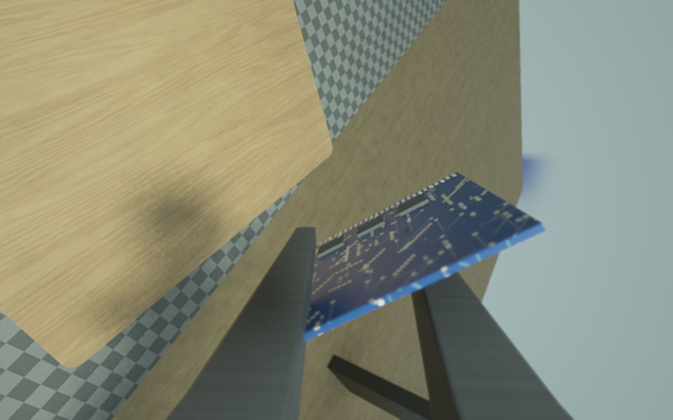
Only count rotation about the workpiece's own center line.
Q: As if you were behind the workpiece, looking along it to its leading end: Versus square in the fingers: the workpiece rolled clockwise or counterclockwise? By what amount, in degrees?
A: Counterclockwise, 30.4°

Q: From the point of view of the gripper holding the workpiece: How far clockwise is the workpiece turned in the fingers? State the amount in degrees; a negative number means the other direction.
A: -30.4

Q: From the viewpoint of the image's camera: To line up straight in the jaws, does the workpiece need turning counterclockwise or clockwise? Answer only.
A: Clockwise

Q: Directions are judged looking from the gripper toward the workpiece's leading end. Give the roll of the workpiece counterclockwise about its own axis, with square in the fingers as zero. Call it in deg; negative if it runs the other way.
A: 30.4
